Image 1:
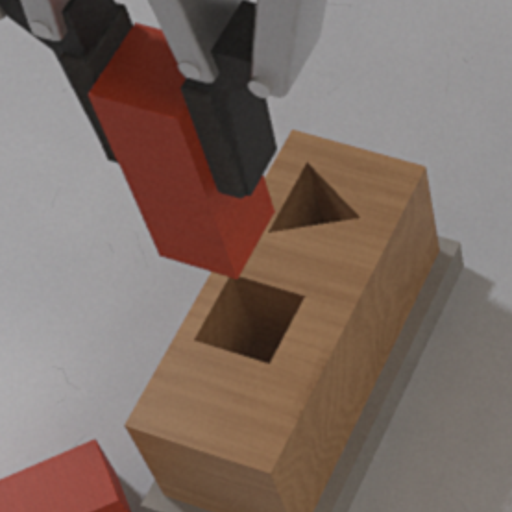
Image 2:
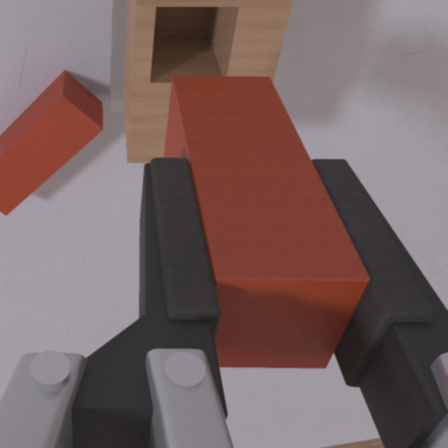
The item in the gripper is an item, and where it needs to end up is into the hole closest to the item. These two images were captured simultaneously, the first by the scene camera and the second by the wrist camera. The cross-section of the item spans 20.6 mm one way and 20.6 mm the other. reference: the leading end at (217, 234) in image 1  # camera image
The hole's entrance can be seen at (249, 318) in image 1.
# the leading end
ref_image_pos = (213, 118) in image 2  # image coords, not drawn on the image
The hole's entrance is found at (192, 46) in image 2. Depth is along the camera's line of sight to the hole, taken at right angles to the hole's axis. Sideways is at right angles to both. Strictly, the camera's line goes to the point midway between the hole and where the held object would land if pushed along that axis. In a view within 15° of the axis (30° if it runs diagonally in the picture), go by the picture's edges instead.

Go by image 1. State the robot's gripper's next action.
It's lined up and straight, so guide it straight in.
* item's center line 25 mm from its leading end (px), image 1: (193, 170)
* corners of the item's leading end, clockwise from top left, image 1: (198, 190), (275, 212), (237, 280), (159, 256)
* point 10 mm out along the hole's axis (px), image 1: (242, 297)
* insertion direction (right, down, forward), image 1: [0.04, 0.52, 0.85]
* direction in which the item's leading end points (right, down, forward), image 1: [0.04, 0.52, 0.85]
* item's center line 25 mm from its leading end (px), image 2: (233, 185)
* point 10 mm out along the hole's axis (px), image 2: (197, 62)
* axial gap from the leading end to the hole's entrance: 38.1 mm
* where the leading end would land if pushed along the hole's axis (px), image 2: (192, 47)
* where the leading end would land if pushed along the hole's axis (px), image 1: (249, 318)
